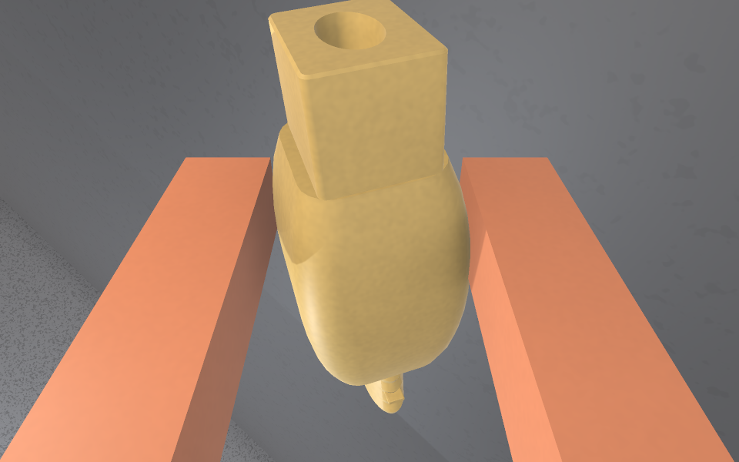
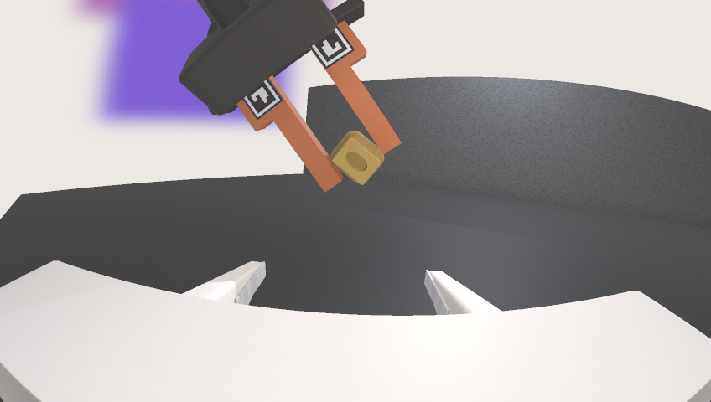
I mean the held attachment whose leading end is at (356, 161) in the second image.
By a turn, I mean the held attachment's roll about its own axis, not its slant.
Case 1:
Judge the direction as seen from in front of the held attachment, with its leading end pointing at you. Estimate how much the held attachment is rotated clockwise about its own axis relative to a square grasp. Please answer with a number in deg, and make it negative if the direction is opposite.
-17
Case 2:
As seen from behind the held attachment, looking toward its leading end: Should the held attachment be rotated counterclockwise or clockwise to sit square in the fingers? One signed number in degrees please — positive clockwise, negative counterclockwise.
-17
